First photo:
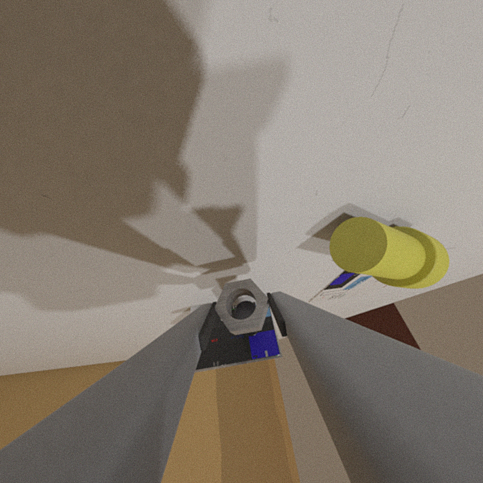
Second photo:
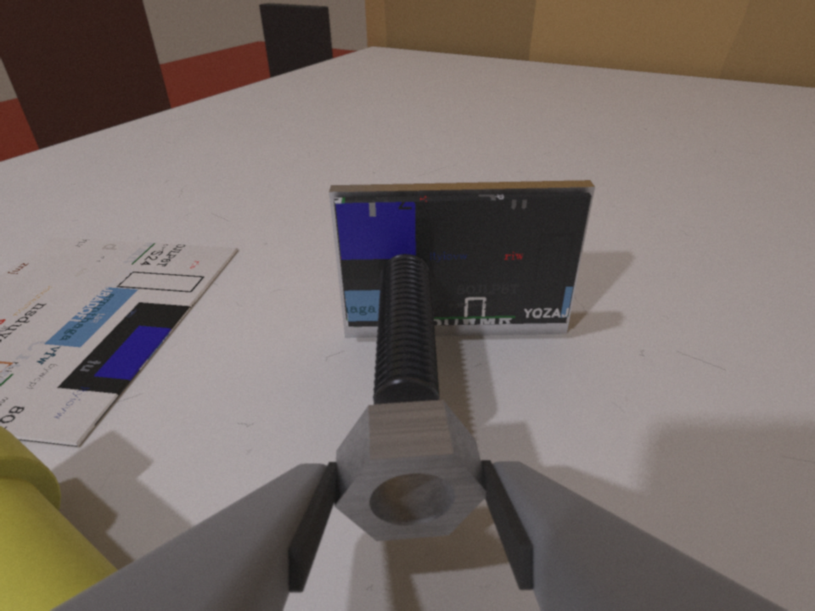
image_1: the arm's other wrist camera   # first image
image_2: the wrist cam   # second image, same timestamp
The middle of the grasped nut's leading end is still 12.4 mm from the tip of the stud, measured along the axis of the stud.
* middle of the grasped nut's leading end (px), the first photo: (244, 309)
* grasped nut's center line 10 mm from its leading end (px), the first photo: (242, 305)
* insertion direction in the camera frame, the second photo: [-0.01, -0.58, 0.81]
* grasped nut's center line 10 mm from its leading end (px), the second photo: (410, 484)
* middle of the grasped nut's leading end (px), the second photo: (406, 444)
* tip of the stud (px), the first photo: (246, 312)
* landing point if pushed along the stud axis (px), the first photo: (246, 313)
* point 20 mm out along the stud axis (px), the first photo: (243, 304)
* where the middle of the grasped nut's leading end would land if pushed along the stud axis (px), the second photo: (406, 401)

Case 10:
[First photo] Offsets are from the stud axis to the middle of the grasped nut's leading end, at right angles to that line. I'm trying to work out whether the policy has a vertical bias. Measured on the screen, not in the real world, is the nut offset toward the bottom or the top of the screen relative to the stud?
Bottom
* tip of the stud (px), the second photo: (406, 404)
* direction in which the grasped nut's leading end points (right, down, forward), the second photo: [-0.08, -0.58, 0.81]
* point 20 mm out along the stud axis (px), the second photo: (407, 477)
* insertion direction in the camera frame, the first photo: [0.09, 0.54, 0.84]

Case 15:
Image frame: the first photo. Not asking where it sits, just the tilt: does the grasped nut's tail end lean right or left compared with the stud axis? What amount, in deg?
4° left
